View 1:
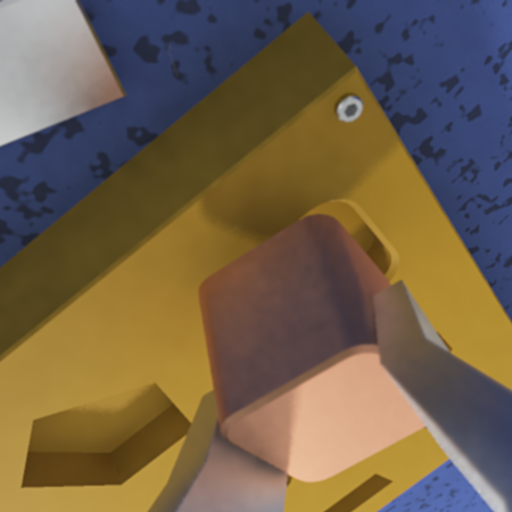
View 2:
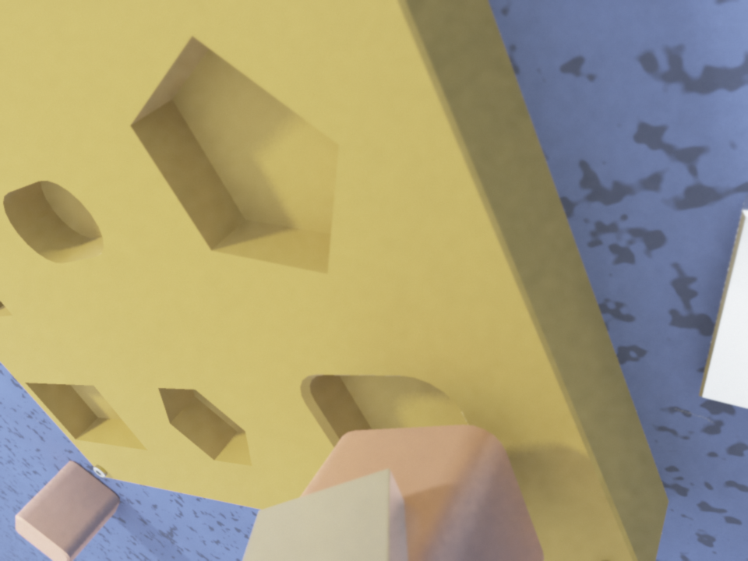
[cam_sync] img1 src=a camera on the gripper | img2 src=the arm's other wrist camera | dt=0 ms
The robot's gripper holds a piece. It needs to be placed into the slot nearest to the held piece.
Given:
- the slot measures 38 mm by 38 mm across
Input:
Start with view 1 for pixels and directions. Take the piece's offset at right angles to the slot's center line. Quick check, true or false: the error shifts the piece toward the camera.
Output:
True
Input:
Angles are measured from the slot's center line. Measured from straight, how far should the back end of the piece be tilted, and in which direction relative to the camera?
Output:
7°, away from the camera
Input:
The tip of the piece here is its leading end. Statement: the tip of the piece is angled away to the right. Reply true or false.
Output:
true
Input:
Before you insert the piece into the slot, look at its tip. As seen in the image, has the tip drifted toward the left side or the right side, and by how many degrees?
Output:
The right side, 11 degrees
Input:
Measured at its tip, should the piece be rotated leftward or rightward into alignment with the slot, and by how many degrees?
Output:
Leftward, 11°
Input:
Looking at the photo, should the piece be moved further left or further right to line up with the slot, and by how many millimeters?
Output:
Further right, 3.7 mm
